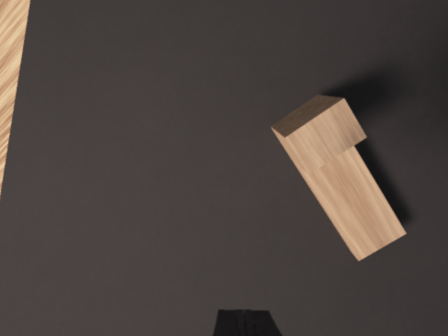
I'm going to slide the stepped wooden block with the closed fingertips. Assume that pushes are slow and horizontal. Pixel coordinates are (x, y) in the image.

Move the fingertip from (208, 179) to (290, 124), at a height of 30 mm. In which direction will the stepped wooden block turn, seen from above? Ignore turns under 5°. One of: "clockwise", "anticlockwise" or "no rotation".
clockwise
